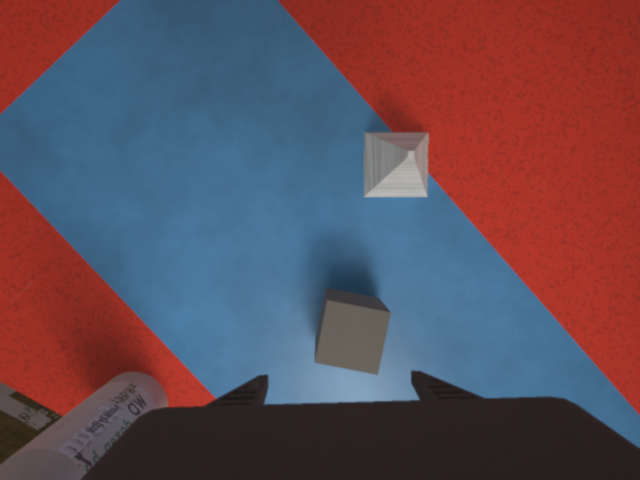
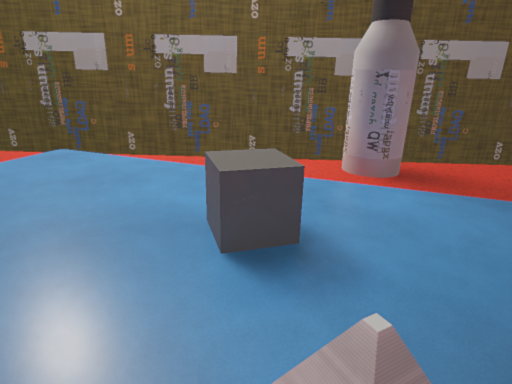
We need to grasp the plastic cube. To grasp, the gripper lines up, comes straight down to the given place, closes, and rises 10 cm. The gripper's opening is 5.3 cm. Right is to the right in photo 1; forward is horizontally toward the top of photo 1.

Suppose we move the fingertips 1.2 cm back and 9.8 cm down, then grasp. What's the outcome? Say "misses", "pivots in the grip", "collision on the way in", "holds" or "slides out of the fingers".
collision on the way in
